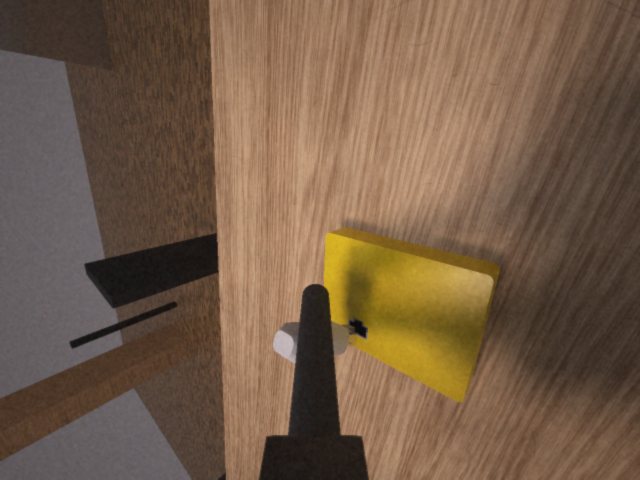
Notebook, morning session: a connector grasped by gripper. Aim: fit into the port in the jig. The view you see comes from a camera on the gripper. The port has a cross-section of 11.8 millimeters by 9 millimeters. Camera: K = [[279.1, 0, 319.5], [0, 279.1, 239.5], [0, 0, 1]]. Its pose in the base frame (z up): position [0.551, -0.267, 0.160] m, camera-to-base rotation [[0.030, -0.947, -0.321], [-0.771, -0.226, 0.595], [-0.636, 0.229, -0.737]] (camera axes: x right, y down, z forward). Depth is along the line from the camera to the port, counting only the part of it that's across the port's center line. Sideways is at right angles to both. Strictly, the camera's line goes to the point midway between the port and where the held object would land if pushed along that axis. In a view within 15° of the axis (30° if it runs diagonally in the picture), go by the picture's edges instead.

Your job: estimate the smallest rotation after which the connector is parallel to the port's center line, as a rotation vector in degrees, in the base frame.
[2, -25, 0]
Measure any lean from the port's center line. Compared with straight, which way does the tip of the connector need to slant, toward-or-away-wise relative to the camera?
Toward the camera
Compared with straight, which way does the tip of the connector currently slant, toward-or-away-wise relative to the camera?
Away from the camera
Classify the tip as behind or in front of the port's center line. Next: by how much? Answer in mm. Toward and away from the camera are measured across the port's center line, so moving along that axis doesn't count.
behind, 1 mm
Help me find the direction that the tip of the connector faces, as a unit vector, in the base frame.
[-0.43, -0.03, -0.90]
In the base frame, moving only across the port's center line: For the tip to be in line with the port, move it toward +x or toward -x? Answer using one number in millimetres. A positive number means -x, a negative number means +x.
-1
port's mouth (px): (357, 329)
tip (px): (348, 335)
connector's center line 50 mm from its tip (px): (291, 342)
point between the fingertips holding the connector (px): (315, 329)
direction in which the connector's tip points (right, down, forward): [0.58, 0.20, 0.79]
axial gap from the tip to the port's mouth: 7 mm
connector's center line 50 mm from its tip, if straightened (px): (286, 389)
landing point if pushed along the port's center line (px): (355, 329)
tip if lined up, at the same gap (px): (350, 335)
